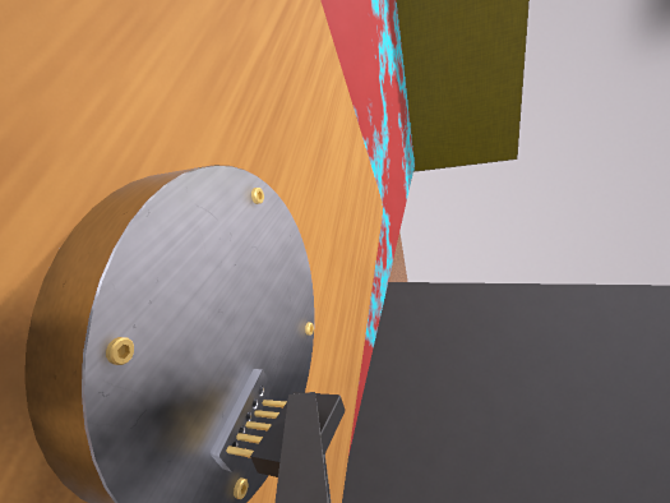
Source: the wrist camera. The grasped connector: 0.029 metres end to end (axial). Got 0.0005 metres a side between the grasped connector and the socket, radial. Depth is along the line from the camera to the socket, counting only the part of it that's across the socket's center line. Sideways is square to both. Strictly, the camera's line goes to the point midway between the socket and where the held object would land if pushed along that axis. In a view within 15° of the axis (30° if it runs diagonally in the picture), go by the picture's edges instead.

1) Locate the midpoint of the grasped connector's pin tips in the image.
[247, 424]
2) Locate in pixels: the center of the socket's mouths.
[248, 417]
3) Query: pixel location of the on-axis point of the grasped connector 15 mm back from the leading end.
[285, 429]
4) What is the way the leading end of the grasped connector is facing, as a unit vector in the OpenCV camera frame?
[-0.85, 0.13, 0.52]
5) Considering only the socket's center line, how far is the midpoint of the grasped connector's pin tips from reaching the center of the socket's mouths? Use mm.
1.8 mm
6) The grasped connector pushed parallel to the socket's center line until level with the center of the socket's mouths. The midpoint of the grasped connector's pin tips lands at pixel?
[243, 423]
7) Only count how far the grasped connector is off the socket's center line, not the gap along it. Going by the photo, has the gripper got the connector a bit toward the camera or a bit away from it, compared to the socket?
A bit toward the camera, 2.3 mm.
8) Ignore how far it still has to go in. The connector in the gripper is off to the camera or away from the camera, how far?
To the camera, 2.3 mm.
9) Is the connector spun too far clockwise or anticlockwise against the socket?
clockwise
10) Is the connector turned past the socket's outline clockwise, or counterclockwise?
clockwise
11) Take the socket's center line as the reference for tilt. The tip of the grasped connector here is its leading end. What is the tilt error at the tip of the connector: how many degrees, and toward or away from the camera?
8° away from the camera
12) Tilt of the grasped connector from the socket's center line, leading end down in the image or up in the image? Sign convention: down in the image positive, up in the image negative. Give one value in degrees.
4
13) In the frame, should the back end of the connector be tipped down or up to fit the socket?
down
